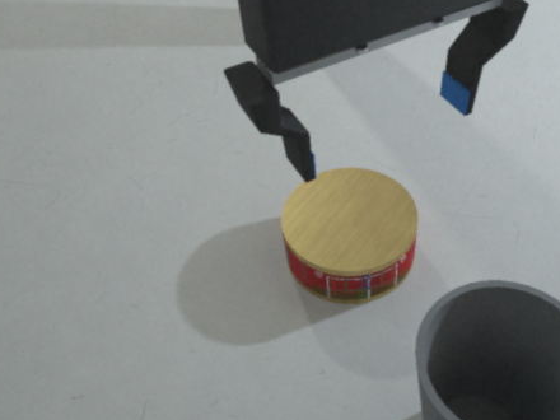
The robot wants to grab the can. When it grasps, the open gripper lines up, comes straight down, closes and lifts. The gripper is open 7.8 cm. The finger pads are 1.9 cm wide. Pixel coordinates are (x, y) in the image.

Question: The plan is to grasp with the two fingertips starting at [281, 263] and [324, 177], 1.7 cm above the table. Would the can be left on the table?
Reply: Yes
